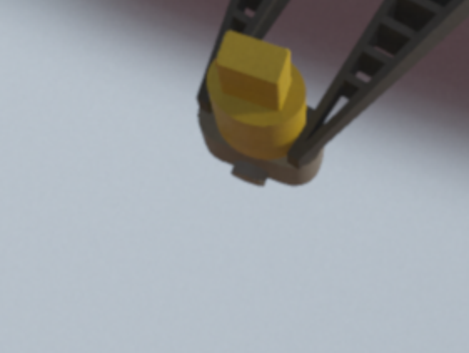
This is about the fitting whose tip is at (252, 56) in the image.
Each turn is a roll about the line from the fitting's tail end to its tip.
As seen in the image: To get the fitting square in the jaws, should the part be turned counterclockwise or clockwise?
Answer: Clockwise
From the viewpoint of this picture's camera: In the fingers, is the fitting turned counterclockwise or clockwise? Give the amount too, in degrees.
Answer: 13° counterclockwise
